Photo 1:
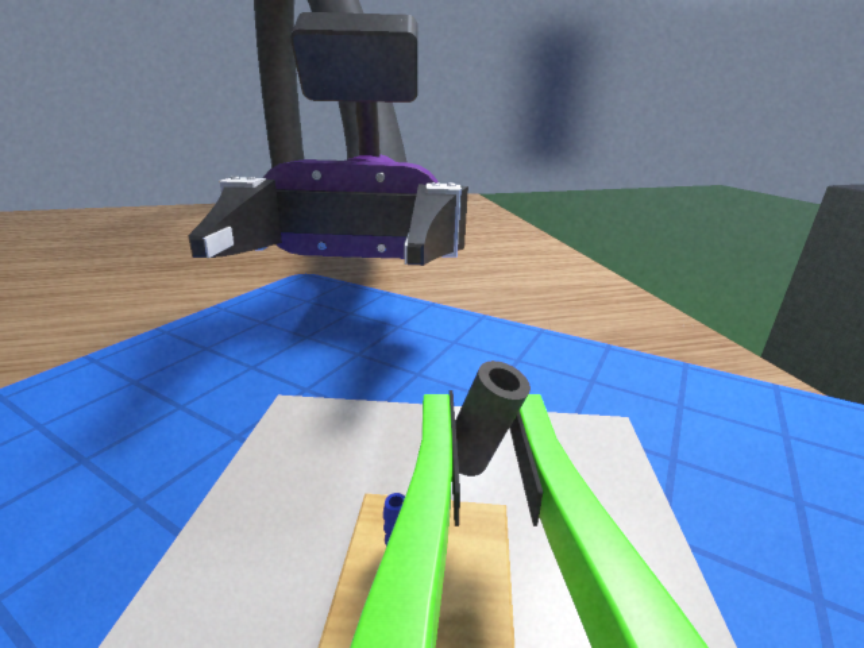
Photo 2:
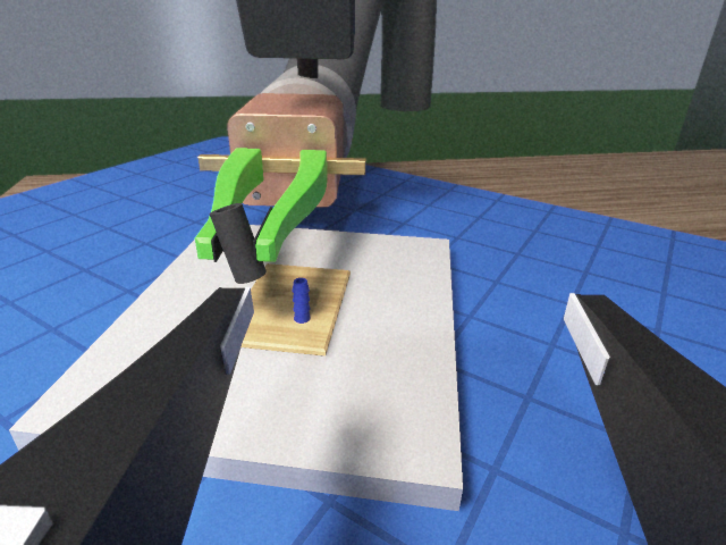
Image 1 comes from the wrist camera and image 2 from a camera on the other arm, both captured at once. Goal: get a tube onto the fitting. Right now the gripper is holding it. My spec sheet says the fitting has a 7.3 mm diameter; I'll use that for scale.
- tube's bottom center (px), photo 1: x=464, y=456
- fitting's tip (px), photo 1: x=395, y=501
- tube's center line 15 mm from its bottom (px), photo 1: x=484, y=418
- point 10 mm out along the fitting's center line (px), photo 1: x=394, y=472
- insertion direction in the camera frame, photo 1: [0.00, 0.90, 0.45]
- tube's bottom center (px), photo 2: x=251, y=276
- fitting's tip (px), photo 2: x=300, y=281
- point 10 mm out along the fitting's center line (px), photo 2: x=299, y=260
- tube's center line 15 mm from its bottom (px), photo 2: x=238, y=242
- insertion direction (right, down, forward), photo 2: [-0.02, 0.88, 0.48]
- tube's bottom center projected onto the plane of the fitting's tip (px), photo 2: x=252, y=291
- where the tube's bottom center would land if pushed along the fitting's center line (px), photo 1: x=463, y=475
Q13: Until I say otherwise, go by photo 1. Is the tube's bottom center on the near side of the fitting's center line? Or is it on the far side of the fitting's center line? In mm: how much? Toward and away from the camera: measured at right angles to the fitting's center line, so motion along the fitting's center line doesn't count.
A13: 9 mm to the far side
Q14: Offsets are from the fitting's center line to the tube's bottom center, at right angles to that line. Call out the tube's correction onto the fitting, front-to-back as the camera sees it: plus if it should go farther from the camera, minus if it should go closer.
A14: -9 mm
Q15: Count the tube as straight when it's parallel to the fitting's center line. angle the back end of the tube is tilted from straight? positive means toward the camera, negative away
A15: +8°
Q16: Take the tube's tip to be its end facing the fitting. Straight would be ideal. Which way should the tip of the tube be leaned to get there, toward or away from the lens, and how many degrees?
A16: Toward the lens, 8°
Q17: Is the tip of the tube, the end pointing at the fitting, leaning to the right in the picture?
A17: No
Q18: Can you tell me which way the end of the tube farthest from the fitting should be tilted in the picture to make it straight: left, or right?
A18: Left
